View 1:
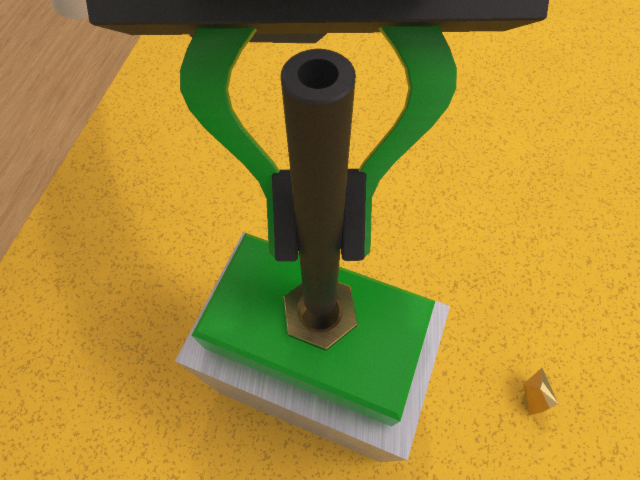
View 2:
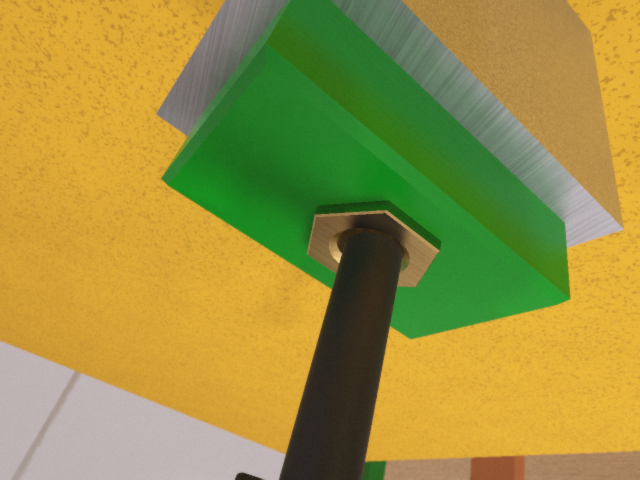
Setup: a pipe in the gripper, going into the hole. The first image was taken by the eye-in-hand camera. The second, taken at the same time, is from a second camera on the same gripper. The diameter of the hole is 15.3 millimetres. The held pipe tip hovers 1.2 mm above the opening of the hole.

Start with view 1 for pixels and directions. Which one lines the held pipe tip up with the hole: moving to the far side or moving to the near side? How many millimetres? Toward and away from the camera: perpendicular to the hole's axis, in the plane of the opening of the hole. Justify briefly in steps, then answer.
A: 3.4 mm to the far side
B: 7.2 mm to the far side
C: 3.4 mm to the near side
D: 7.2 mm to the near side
View 1: leading end at (320, 300), hole at (320, 309)
View 2: leading end at (373, 250), hole at (368, 254)
Let g be the gap along the axis, d the offset away from view 1's camera, and s the offset to the right in view 1
s ≈ 0.0 mm
In view 1 it looks 3.6 mm out along the axis: 0.31 g + 0.95 d = 3.6
In view 2 it looks -0.9 mm out along the axis: 0.83 g - 0.55 d + 0.13 s = -0.9
Solving: g = 1.2 mm, d = 3.4 mm
Answer: C
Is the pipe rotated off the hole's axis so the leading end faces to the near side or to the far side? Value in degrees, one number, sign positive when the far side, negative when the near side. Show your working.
Leading end at (320, 300)
50 mm back along its center line: (319, 244)
If it were straight, that would be at (319, 244)
The difference has a component of 0.0 px to the near side
At about 3.05 px/mm, that's 0.0 / 3.05 = 0.0 mm
Its rear end leans asin(0.0 / 50) = 0° that way
Answer: 0
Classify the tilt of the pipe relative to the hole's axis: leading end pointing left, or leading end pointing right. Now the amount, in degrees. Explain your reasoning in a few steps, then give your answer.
Leading end at (320, 300)
50 mm back along its center line: (319, 244)
If it were straight, that would be at (319, 244)
The difference has a component of 0.0 px left
At about 3.39 px/mm, that's 0.0 / 3.39 = 0.0 mm
Its rear end leans asin(0.0 / 50) = 0° that way
Answer: 0°
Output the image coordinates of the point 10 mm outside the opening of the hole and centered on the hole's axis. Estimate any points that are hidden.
(320, 301)
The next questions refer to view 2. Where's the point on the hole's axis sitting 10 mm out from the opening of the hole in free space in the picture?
(359, 292)
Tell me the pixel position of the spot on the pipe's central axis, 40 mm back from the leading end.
(328, 445)
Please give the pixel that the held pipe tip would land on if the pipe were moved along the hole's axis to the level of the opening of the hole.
(374, 246)
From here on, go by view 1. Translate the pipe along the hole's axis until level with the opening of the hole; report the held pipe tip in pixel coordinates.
(320, 301)
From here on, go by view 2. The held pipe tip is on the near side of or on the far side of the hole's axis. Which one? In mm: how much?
Near side, 3.3 mm
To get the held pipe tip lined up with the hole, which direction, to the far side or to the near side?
Far side
